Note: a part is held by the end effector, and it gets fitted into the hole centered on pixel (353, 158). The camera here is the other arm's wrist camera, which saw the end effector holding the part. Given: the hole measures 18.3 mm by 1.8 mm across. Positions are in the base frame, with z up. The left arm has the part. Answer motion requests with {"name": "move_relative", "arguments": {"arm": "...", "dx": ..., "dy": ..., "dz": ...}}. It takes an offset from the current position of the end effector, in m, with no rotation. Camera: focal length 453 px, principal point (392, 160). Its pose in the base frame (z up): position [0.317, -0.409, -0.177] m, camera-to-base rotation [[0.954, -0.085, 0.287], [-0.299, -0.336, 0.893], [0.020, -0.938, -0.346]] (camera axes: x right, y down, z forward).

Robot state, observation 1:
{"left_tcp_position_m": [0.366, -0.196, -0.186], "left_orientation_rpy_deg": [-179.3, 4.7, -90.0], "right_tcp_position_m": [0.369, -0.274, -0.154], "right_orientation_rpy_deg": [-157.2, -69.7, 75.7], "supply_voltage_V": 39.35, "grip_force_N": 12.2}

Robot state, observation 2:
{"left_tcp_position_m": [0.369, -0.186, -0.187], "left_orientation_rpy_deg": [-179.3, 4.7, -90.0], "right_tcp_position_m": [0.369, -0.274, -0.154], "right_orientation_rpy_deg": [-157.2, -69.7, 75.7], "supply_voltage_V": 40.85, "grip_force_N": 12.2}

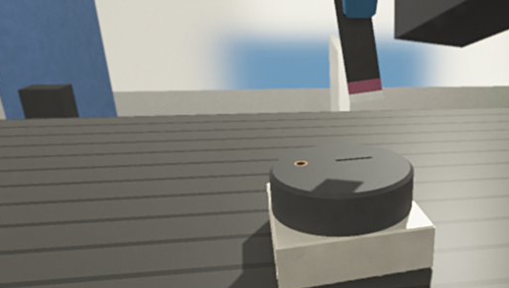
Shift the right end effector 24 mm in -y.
{"name": "move_relative", "arguments": {"arm": "right", "dx": 0.000, "dy": -0.024, "dz": 0.000}}

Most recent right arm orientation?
[-157.2, -69.7, 75.7]

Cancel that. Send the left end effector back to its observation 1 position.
{"name": "move_relative", "arguments": {"arm": "left", "dx": -0.003, "dy": -0.010, "dz": 0.001}}
